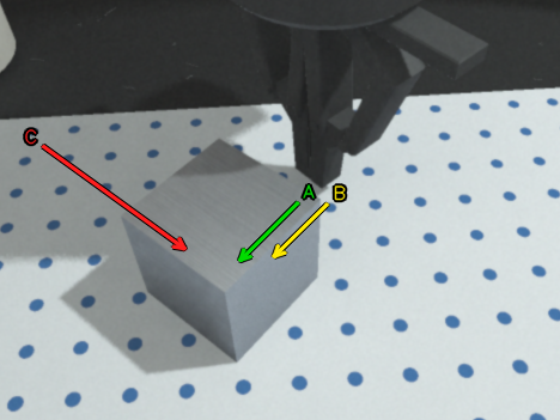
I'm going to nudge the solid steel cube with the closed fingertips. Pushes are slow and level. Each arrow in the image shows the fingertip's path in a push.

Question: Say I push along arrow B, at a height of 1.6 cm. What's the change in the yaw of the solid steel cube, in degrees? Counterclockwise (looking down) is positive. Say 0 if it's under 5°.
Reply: -9
